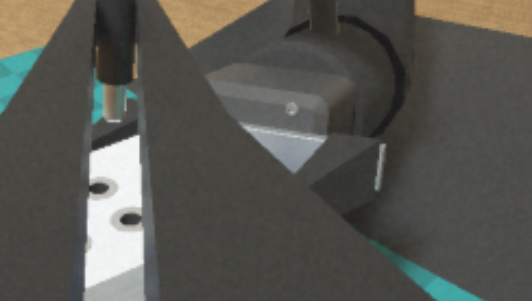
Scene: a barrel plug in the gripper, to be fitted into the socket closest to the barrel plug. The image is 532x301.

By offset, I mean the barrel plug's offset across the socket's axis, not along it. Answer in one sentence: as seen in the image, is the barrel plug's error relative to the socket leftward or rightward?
Its error is leftward.

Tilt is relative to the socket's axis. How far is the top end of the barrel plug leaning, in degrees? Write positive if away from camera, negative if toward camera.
+3°

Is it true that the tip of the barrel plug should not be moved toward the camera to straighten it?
Yes

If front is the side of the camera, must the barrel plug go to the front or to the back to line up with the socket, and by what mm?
To the back, 4.7 mm.

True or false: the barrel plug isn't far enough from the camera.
True

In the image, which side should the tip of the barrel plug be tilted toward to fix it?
Right

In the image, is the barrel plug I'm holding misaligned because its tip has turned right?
No
